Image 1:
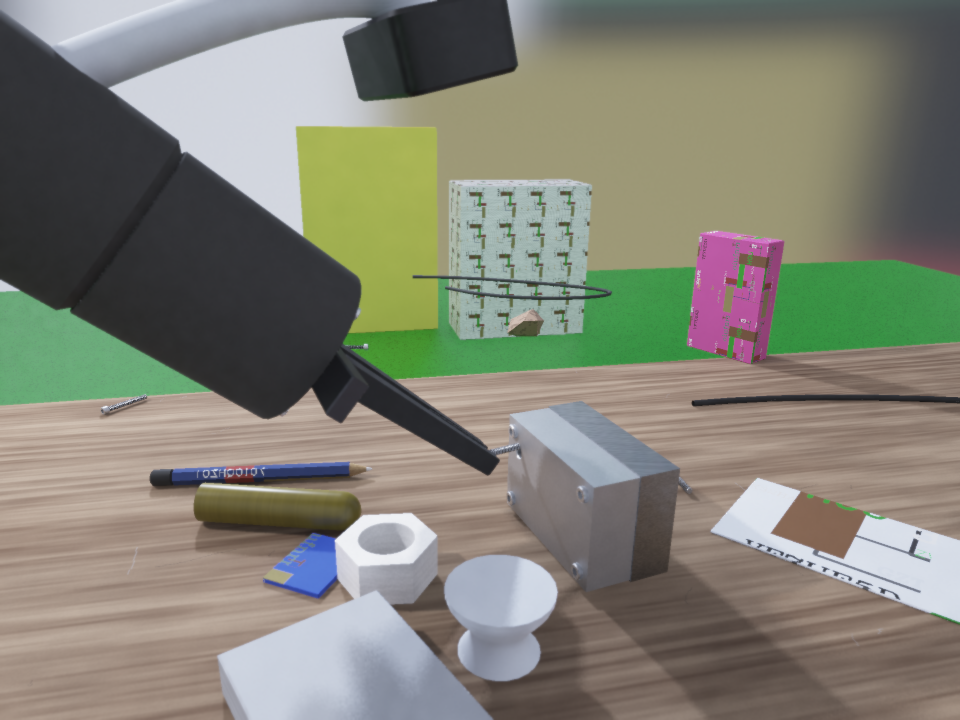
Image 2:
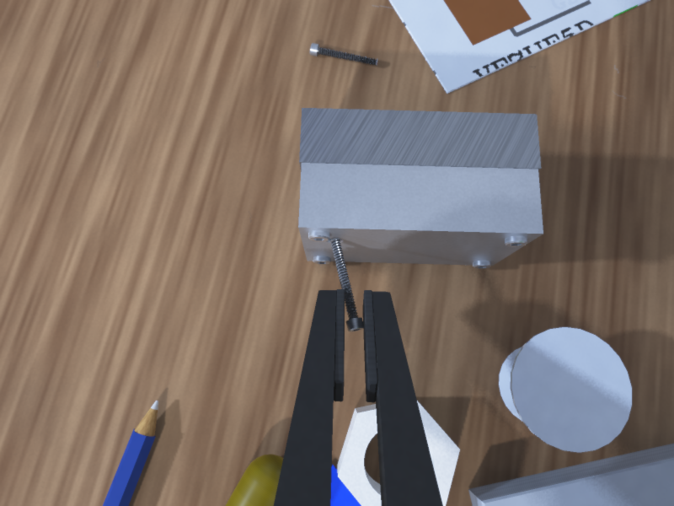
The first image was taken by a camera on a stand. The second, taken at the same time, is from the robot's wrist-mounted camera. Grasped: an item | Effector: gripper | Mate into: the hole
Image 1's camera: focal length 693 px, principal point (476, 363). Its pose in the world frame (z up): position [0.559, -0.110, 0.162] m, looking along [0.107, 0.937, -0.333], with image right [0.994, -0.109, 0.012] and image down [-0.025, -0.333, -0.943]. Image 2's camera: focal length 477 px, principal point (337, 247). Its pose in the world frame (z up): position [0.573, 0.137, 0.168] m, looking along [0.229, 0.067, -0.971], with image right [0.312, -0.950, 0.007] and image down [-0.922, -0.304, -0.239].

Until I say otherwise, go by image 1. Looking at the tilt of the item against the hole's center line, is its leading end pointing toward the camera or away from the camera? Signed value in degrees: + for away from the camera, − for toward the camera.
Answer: 14.8

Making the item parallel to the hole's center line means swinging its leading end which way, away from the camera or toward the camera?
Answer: toward

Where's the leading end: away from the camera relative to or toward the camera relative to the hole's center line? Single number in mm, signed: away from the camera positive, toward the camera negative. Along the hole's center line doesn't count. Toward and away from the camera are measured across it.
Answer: -2

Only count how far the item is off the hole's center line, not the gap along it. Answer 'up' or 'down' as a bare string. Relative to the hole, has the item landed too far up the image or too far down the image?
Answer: up

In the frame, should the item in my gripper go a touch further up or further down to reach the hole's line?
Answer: down
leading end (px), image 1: (518, 446)
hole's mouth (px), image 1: (518, 452)
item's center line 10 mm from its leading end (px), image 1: (499, 450)
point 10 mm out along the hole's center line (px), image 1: (497, 456)
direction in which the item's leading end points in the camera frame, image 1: [0.79, -0.11, 0.60]
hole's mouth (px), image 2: (334, 240)
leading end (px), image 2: (334, 239)
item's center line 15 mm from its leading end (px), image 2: (346, 288)
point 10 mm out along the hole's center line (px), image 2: (333, 273)
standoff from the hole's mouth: 0 mm
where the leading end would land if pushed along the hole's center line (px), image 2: (334, 238)
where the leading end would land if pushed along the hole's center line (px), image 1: (519, 446)

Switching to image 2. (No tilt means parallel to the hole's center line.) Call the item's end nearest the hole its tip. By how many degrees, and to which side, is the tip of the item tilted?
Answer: 14.2° to the left

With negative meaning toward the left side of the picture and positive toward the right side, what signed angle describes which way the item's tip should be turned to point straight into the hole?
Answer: +14.2°
